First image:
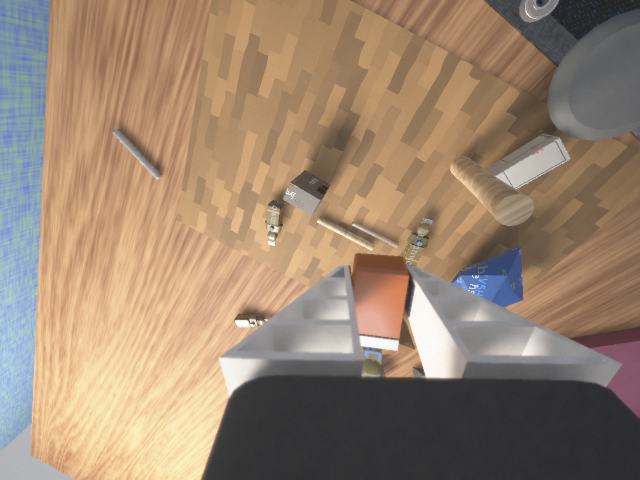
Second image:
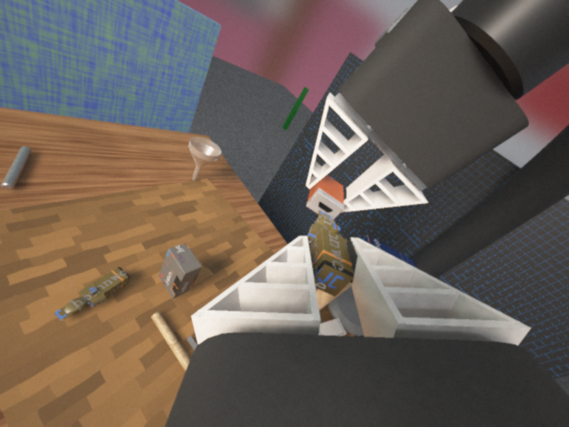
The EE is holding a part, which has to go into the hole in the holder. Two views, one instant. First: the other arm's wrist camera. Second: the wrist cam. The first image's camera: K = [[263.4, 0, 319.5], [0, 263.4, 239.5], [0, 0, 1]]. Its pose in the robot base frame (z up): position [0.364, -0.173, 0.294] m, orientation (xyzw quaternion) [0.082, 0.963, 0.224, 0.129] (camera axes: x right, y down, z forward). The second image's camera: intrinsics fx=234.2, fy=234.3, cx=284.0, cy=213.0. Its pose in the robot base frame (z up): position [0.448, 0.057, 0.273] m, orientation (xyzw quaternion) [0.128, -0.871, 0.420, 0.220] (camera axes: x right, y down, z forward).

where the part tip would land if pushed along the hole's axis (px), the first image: (372, 335)
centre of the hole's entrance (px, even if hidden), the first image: (372, 336)
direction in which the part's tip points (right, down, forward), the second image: [0.10, -0.50, 0.86]
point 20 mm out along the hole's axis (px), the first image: (369, 365)

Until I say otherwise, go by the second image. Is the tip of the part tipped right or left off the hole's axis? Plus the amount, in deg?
left, 6°

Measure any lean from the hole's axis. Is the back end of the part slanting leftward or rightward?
It slants rightward.
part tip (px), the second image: (324, 214)
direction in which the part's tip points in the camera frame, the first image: [-0.09, -0.93, -0.37]
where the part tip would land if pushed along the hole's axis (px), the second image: (324, 208)
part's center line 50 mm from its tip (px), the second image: (328, 267)
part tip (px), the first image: (371, 348)

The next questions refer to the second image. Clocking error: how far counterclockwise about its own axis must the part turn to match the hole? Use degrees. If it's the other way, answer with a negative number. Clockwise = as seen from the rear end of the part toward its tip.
-5
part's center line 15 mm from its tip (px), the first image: (372, 371)
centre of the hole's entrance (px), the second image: (324, 207)
